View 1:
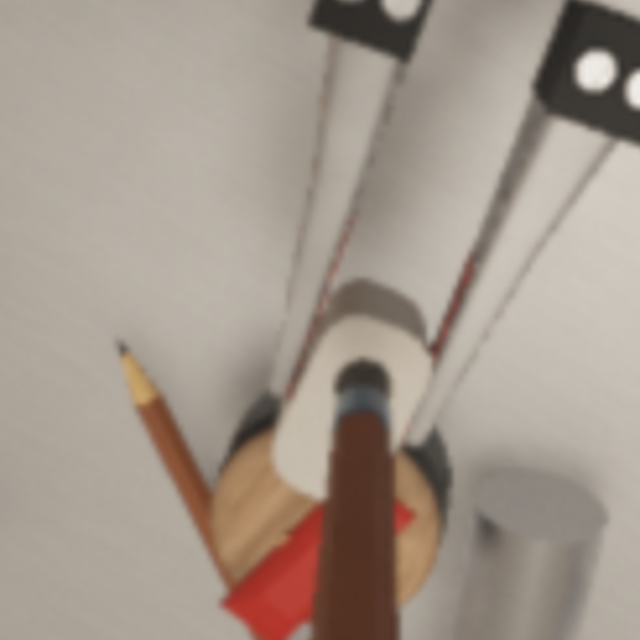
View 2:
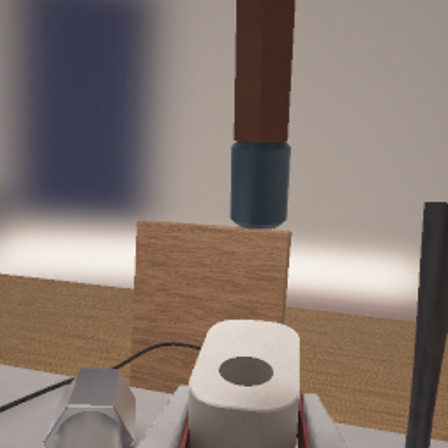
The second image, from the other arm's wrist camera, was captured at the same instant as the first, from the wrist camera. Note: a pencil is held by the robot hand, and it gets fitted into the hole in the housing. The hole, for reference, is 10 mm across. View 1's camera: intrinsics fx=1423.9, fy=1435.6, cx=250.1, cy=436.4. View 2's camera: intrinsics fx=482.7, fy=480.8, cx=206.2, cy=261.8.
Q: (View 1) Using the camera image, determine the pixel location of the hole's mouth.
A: [363, 387]

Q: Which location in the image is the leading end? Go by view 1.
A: [362, 413]

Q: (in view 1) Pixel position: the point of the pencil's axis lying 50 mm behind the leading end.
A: [357, 535]

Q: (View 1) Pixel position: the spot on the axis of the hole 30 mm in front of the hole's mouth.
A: [361, 439]

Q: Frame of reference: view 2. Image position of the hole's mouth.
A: [246, 370]

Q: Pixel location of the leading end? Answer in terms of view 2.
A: [258, 223]

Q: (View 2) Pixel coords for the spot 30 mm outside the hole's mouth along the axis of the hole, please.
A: [251, 211]

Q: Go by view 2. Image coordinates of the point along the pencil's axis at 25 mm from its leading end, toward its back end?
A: [264, 50]

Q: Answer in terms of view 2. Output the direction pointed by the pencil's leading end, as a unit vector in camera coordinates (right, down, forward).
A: [0.00, 0.94, 0.34]

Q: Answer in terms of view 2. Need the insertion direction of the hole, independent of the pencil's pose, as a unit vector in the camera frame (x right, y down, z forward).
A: [0.00, 0.94, 0.34]

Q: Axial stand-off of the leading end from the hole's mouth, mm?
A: 29 mm

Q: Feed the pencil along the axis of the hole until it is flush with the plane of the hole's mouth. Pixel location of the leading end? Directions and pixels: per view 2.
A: [252, 381]

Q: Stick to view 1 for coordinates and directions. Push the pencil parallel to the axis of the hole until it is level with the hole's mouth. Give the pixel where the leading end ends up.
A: [364, 365]

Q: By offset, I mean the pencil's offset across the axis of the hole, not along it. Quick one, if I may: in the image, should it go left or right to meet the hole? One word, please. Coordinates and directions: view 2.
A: left

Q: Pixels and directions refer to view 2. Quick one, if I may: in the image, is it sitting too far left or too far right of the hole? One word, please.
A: right

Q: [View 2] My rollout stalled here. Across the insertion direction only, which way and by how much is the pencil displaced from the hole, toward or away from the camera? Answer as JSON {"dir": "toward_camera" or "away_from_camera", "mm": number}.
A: {"dir": "toward_camera", "mm": 4}
